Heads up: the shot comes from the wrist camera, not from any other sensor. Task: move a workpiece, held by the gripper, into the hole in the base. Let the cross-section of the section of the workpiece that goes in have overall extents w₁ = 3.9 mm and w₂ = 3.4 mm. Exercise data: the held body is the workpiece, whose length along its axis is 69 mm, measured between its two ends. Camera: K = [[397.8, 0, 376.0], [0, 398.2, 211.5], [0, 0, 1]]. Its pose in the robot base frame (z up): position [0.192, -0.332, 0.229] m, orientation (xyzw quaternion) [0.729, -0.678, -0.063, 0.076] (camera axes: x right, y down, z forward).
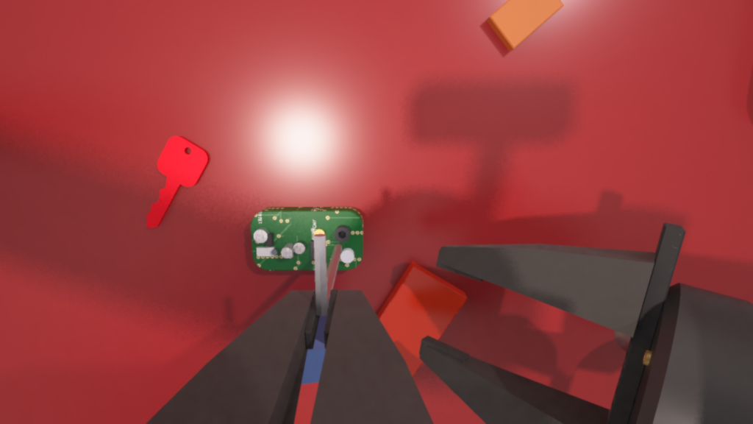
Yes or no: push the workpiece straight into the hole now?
Yes. It's lined up and straight, so guide it straight in.
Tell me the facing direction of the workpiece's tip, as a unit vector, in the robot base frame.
[0.00, 0.01, -1.00]
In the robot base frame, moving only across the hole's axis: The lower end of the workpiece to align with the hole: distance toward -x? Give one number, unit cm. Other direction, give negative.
-0.01
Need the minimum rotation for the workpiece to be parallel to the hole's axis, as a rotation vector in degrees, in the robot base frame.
[0, 0, 0]
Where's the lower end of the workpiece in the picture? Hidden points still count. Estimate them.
[338, 247]
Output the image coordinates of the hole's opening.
[342, 234]
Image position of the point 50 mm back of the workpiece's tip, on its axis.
[327, 287]
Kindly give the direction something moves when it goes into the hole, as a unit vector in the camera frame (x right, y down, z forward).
[-0.01, -0.20, 0.98]
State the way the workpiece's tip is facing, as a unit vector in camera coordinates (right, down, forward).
[-0.02, -0.19, 0.98]
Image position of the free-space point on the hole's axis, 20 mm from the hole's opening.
[339, 245]
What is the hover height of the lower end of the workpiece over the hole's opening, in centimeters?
2.34 cm
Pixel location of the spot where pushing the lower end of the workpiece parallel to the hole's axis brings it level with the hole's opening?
[342, 235]
